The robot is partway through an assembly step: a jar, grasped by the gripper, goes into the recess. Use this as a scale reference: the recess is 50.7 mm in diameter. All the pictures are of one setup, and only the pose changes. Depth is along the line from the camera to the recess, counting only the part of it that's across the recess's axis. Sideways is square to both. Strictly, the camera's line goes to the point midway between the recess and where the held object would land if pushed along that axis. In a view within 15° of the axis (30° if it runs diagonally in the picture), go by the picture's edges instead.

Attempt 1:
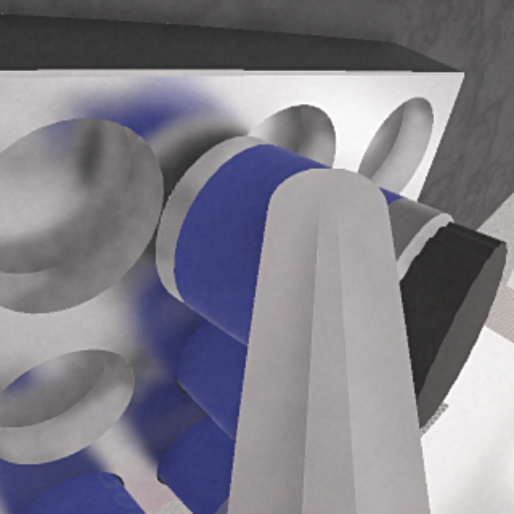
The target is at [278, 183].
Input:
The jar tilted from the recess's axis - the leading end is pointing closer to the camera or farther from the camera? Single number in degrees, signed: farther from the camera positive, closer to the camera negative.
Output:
0
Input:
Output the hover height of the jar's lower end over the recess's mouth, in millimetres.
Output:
3.5 mm

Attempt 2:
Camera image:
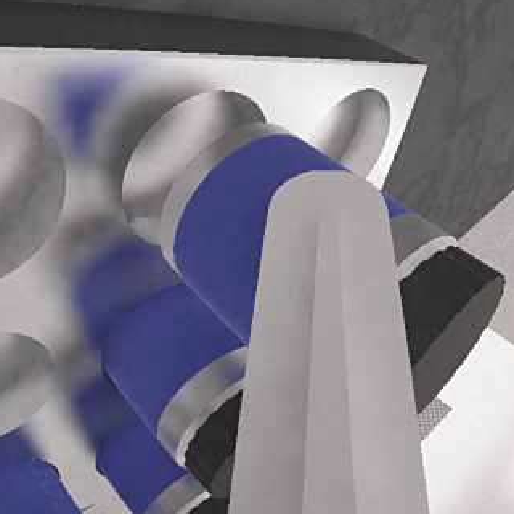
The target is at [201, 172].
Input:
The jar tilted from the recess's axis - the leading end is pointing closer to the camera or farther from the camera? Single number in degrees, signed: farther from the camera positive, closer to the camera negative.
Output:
0
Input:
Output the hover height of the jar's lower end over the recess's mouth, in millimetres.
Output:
14.5 mm

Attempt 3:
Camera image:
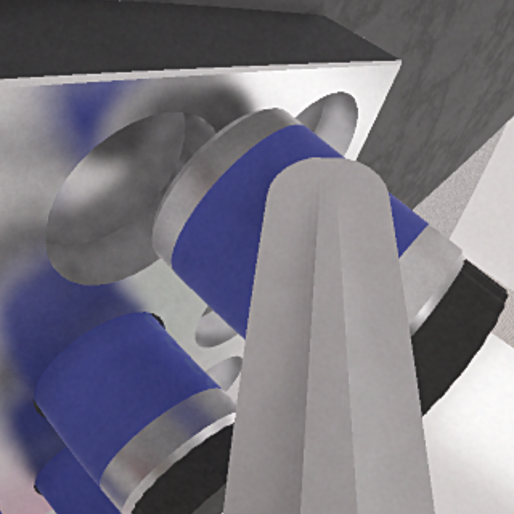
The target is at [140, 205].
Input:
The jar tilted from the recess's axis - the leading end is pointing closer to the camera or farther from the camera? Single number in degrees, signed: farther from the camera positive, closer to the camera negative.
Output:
-9
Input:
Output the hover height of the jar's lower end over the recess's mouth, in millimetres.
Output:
5.2 mm

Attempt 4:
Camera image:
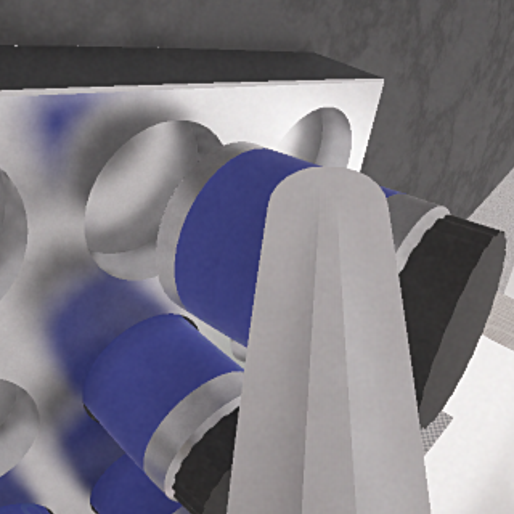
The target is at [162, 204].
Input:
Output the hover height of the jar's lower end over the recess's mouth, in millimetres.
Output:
18.8 mm
